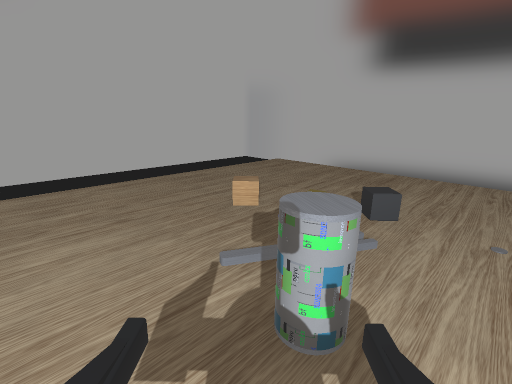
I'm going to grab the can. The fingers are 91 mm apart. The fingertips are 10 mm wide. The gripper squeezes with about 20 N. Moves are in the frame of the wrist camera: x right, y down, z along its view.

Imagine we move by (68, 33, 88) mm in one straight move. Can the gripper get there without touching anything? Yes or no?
Yes

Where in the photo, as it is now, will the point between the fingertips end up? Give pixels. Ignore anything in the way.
(347, 317)

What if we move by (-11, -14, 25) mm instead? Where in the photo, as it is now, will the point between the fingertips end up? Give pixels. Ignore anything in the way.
(233, 281)

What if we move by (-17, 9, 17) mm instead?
(219, 333)
